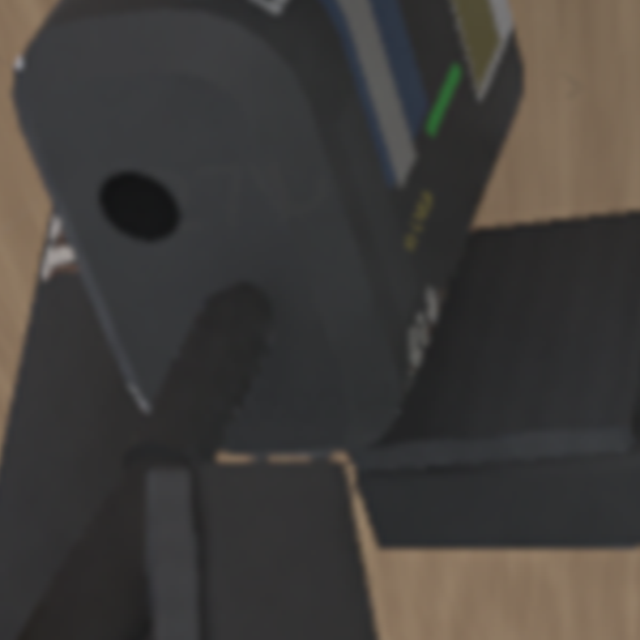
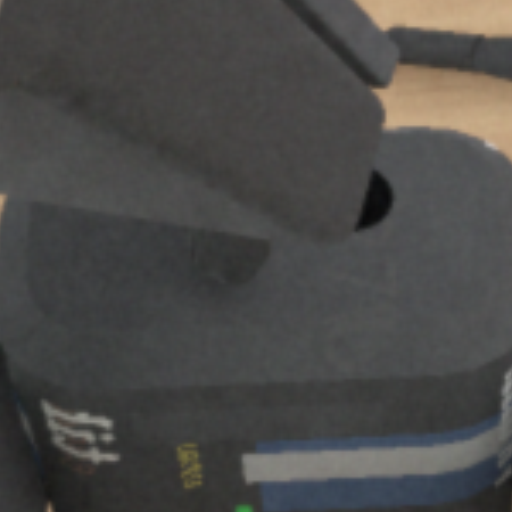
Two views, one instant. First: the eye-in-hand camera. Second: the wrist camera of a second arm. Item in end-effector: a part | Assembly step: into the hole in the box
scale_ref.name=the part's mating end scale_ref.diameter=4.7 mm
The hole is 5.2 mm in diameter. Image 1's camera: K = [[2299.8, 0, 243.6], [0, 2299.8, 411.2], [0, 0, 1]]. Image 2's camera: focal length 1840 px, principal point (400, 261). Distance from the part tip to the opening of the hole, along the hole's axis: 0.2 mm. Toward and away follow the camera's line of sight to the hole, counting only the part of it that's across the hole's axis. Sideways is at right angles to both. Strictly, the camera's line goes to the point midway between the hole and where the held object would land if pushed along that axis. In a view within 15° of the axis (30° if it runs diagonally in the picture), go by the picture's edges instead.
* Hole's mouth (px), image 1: (139, 206)
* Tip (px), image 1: (249, 299)
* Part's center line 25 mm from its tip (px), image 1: (94, 612)
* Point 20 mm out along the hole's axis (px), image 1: (9, 432)
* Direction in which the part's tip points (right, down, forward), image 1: [0.32, -0.68, 0.65]
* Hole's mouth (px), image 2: (351, 197)
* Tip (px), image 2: (235, 266)
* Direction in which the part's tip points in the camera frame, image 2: [0.04, 0.60, 0.80]
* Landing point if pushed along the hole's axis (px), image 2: (235, 268)
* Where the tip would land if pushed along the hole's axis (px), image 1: (250, 297)
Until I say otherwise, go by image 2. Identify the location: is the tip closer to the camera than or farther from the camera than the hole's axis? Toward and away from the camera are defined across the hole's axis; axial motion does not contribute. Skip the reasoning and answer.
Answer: Closer
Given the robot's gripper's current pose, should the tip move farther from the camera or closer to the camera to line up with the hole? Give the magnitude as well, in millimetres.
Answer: Farther, 4.7 mm
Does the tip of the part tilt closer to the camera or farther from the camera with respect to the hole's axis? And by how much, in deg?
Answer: Closer, 2 degrees
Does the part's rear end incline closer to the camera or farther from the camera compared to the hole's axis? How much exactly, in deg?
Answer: Farther, 2 degrees
